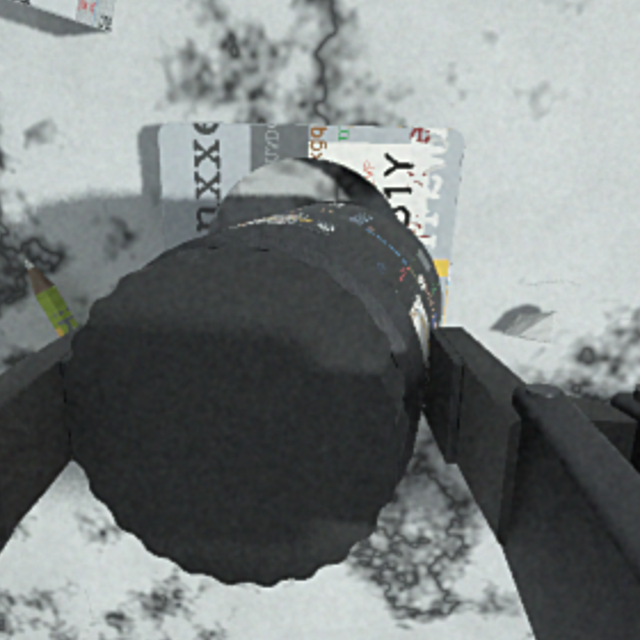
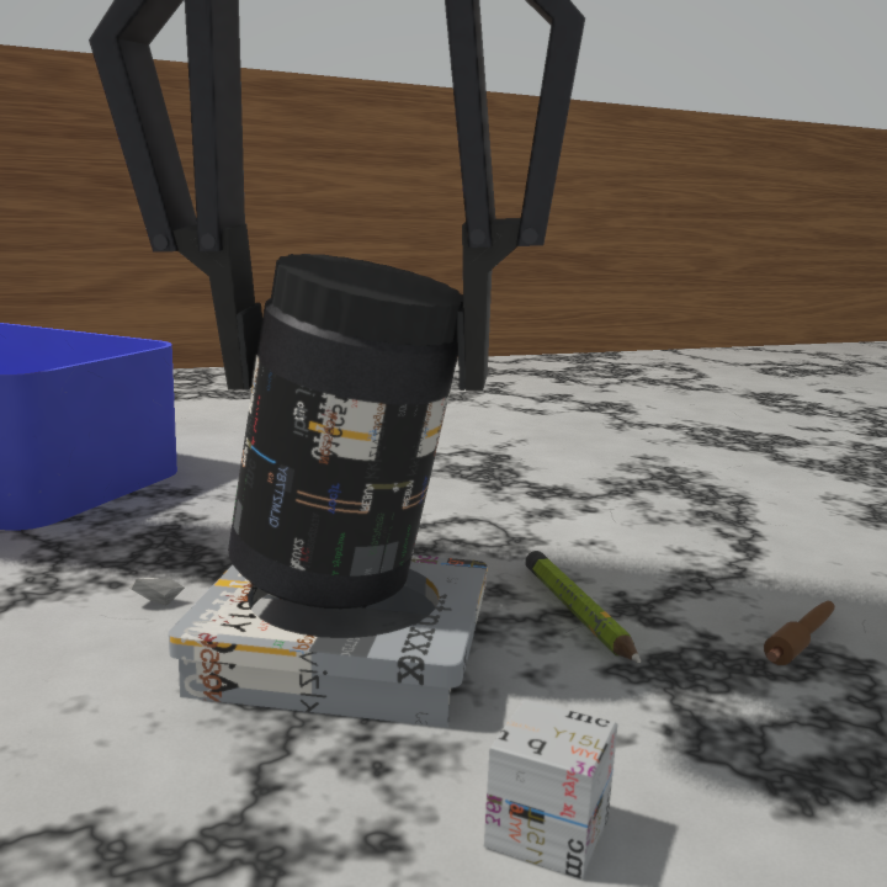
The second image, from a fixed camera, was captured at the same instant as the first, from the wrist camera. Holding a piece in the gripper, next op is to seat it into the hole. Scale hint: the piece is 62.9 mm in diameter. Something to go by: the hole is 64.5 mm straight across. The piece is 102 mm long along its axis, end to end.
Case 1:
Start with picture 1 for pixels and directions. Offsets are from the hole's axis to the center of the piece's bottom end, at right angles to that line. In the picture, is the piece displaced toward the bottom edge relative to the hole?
Yes
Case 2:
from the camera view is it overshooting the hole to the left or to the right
to the right
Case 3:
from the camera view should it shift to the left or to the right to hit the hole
to the left
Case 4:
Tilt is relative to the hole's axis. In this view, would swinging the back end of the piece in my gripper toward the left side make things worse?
Yes
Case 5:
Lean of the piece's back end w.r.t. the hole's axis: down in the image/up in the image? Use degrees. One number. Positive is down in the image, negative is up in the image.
-3.7
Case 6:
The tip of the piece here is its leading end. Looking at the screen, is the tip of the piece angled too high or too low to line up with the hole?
Too low
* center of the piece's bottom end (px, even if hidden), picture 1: x=340, y=303
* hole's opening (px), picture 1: x=304, y=263
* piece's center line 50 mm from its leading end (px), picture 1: x=299, y=347
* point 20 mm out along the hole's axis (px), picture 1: x=299, y=279
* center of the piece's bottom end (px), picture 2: x=318, y=563
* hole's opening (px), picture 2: x=344, y=594
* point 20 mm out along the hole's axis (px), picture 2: x=345, y=539
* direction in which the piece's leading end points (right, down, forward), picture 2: [-0.21, 0.91, 0.35]
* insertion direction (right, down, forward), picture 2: [-0.04, 0.96, 0.27]
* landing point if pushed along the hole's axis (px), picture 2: x=318, y=578
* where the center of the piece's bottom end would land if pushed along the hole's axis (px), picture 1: x=340, y=297
